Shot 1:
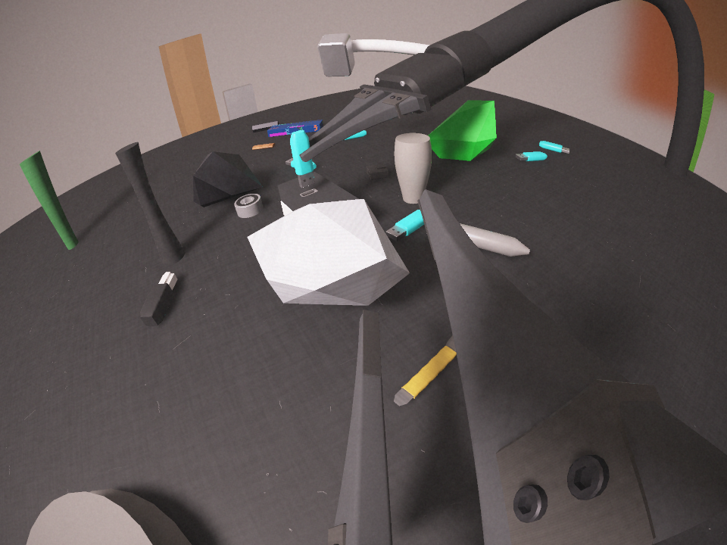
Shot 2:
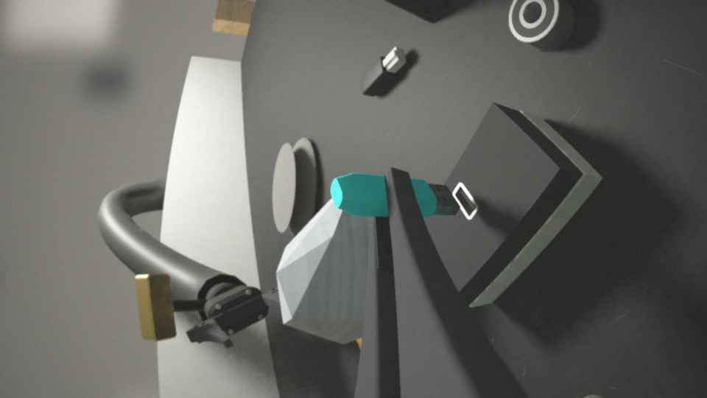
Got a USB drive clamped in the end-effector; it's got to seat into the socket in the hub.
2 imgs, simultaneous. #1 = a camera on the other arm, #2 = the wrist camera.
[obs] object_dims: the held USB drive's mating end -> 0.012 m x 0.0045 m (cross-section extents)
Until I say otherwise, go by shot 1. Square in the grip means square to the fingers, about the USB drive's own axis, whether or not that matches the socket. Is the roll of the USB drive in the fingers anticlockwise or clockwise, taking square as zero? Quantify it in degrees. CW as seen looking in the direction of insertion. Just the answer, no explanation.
0 degrees
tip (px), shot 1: [307, 185]
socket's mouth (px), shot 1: [308, 192]
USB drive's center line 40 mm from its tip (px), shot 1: [299, 139]
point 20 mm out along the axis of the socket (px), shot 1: [304, 171]
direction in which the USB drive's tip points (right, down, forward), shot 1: [0.08, 0.75, 0.66]
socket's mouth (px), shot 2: [464, 200]
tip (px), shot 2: [451, 200]
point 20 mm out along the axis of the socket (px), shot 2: [424, 198]
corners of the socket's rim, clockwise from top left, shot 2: [460, 185], [476, 207], [469, 217], [454, 194]
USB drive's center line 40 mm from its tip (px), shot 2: [354, 194]
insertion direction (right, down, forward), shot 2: [0.90, 0.05, 0.44]
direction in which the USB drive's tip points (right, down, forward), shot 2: [0.90, 0.05, 0.44]
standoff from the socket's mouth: 0.7 cm
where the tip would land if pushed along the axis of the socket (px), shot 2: [464, 200]
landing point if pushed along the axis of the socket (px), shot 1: [308, 192]
